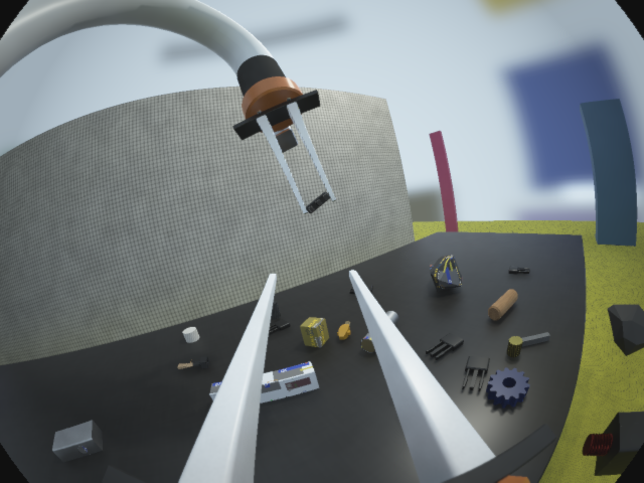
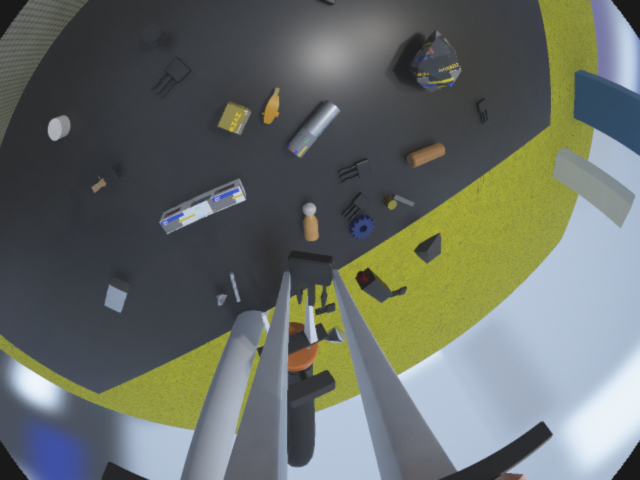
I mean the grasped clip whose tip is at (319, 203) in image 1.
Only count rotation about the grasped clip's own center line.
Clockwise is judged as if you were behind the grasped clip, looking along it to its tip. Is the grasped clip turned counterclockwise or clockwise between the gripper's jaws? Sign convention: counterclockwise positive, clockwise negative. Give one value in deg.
-16
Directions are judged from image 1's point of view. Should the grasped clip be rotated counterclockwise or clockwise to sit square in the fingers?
Clockwise
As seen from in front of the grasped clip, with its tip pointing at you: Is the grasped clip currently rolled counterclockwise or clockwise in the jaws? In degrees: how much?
Counterclockwise, 16°
